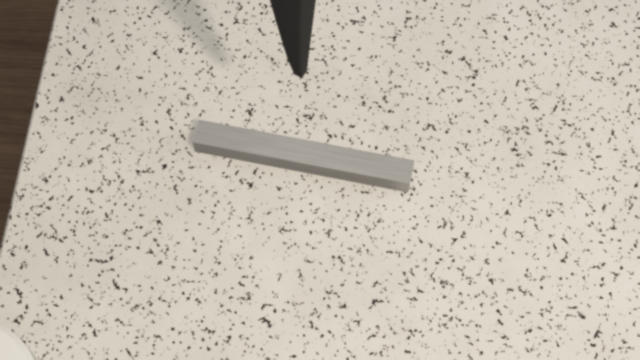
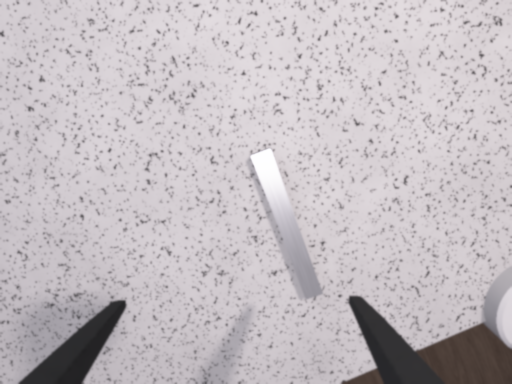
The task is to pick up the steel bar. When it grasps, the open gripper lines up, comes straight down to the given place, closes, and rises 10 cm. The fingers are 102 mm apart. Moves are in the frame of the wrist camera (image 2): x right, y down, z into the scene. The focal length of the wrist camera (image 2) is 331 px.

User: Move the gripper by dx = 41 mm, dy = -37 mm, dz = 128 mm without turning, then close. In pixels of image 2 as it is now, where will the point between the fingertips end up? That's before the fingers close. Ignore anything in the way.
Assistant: (294, 207)

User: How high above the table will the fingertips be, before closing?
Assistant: 5 mm

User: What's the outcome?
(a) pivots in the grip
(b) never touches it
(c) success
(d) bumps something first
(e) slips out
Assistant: c

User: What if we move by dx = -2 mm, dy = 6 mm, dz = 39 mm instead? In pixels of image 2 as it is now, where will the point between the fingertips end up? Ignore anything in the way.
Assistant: (237, 288)

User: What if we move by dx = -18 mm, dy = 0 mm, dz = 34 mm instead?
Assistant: (209, 281)

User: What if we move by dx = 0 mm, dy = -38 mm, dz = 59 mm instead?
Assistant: (242, 211)

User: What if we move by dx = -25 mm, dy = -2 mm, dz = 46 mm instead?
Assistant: (200, 271)
